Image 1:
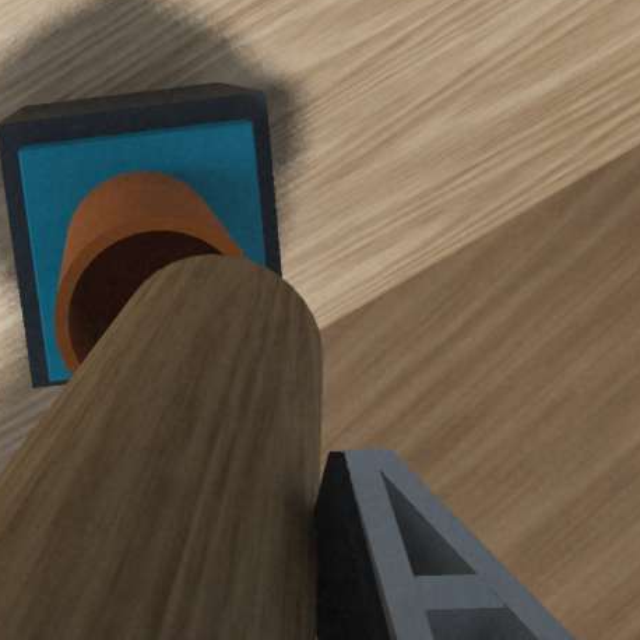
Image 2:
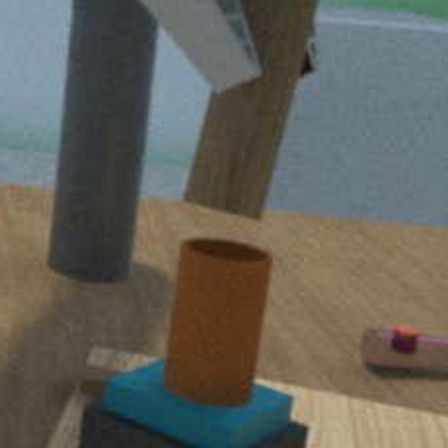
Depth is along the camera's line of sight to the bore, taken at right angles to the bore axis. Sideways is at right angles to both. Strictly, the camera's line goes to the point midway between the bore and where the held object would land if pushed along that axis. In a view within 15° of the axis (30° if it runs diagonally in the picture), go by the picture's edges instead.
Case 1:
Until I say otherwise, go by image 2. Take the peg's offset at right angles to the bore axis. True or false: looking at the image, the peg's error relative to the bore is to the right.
False
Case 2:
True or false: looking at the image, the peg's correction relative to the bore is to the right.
True
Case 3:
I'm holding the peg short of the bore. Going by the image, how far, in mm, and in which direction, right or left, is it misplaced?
3 mm, left
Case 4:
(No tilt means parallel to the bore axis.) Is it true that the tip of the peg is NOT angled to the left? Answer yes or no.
no
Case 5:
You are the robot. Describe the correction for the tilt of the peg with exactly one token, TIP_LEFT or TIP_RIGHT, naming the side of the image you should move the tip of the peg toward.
TIP_RIGHT
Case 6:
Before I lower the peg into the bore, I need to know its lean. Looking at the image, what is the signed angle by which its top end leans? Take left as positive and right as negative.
-6°
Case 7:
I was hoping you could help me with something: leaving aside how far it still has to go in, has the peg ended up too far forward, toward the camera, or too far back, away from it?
forward
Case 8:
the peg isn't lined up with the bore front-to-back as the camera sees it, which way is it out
forward, toward the camera
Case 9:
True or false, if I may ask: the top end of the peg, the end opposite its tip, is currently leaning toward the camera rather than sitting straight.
False
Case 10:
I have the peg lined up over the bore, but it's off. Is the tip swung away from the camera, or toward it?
Toward the camera.
